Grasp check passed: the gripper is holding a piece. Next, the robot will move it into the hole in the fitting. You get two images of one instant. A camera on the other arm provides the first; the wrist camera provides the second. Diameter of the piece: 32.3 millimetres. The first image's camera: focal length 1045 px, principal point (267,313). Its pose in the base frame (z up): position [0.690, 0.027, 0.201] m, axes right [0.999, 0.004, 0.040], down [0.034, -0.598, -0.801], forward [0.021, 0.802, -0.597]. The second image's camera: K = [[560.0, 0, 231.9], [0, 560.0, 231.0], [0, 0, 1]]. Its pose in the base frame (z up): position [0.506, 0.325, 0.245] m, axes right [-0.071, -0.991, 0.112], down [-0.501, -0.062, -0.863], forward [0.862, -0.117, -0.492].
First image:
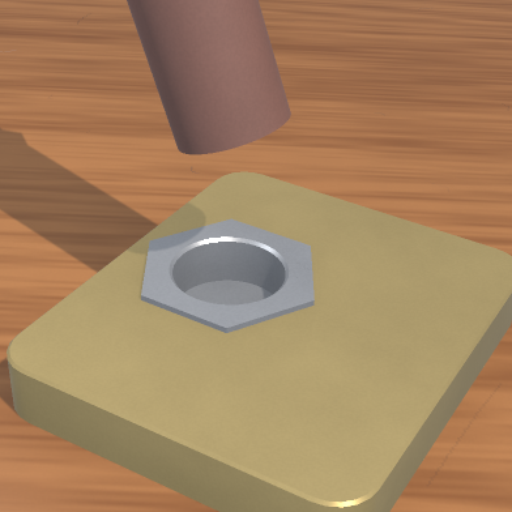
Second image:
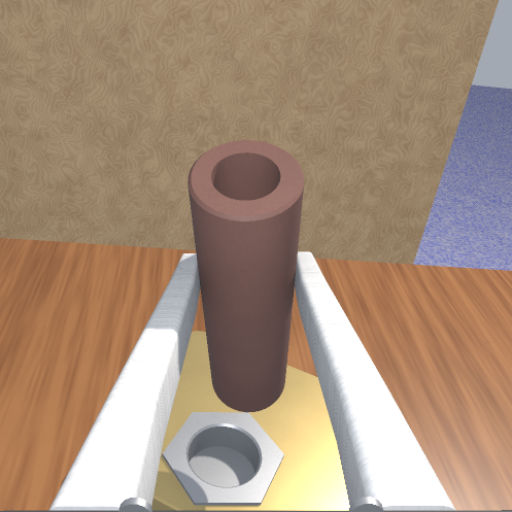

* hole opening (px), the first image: (229,269)
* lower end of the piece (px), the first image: (234,129)
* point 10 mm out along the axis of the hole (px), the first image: (229,241)
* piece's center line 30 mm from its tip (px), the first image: (200,22)
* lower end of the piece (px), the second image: (248,376)
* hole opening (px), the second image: (224,453)
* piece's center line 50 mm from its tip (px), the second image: (247,314)
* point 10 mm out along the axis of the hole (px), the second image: (226,439)
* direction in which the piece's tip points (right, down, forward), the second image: [0.03, 0.66, 0.75]
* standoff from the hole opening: 49.8 mm
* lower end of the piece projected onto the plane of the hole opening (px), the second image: (235,452)
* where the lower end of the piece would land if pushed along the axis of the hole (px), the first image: (230,279)
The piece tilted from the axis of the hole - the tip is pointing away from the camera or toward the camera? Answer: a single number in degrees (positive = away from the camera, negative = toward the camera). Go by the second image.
+20
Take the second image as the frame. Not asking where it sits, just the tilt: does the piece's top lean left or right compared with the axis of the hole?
left
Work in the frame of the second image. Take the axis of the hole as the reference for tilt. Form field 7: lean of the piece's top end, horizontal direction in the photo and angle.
Left, 5°
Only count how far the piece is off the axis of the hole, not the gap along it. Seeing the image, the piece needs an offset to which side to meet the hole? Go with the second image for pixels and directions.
The left
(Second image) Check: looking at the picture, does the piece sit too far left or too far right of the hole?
Too far right
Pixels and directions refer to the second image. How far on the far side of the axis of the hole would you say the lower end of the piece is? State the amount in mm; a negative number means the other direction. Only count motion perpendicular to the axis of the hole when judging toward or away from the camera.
+1.7
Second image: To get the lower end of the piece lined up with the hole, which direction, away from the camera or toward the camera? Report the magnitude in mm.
toward, 1.7 mm
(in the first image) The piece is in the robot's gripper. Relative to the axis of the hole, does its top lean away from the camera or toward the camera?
away
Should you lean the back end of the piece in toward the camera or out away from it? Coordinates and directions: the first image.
toward
